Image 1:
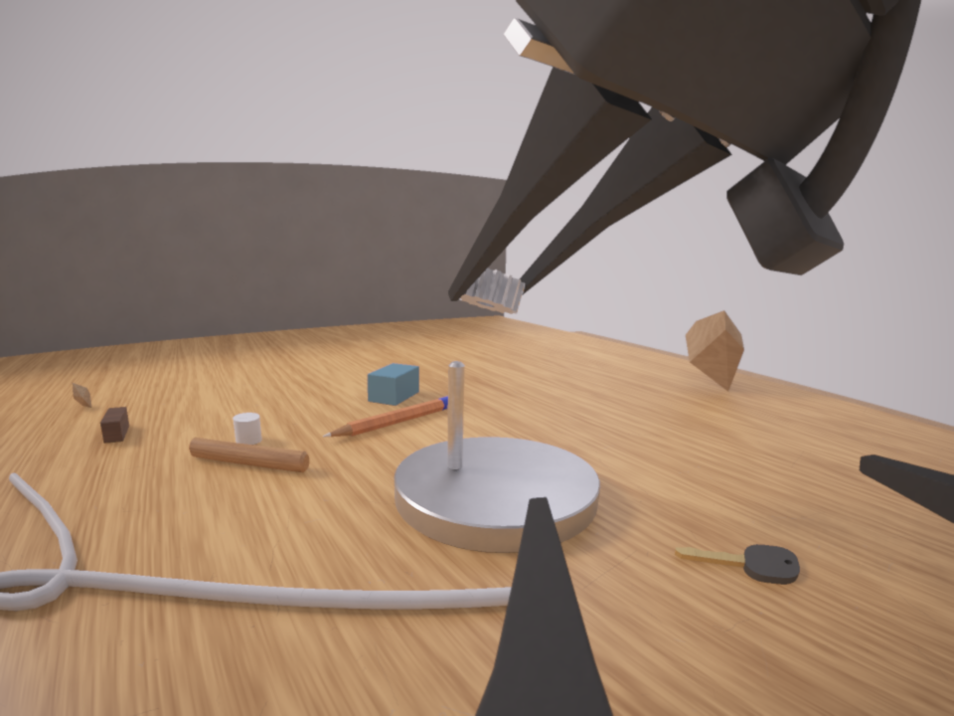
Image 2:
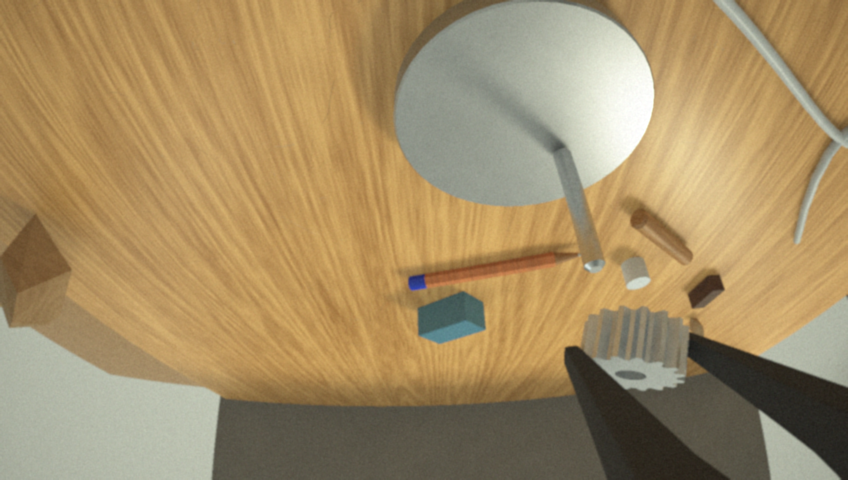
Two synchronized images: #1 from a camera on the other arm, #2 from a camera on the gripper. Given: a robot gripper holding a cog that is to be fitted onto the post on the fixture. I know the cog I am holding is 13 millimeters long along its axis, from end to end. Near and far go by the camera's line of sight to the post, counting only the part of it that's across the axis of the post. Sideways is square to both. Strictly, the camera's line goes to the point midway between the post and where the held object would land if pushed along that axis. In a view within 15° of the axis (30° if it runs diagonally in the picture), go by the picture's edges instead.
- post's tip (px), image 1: x=456, y=362
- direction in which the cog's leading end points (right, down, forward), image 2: [0.32, -0.83, 0.46]
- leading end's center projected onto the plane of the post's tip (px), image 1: x=483, y=371
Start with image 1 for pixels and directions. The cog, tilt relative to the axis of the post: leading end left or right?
left
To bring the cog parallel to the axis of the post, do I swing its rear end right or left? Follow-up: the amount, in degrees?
15° left
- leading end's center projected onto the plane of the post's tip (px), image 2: x=611, y=235
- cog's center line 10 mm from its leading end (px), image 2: x=632, y=364
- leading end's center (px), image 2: x=636, y=329
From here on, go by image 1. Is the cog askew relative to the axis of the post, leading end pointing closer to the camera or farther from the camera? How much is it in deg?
14° closer
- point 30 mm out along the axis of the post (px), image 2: x=614, y=352
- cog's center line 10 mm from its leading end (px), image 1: x=491, y=282
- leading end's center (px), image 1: x=485, y=304
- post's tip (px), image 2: x=595, y=269
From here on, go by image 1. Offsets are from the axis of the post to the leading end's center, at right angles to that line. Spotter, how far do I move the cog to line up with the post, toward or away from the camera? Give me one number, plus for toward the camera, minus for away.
-16.6 mm
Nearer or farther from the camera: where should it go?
farther
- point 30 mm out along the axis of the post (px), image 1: x=458, y=300
